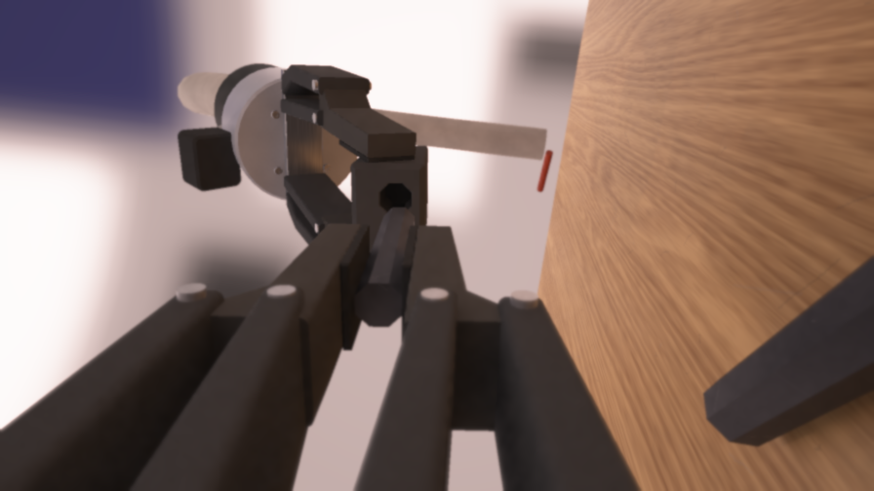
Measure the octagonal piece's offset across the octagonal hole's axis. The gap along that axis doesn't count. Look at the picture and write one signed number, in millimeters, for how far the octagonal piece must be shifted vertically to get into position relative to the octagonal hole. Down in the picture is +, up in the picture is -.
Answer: -4 mm

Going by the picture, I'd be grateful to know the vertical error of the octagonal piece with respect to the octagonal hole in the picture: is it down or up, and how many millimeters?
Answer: Down, 4 mm

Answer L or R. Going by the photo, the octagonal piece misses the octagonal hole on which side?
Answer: R

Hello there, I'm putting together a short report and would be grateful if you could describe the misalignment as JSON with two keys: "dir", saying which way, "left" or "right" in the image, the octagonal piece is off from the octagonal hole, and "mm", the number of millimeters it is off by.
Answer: {"dir": "right", "mm": 3}

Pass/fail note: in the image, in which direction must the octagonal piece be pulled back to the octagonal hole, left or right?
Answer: Left
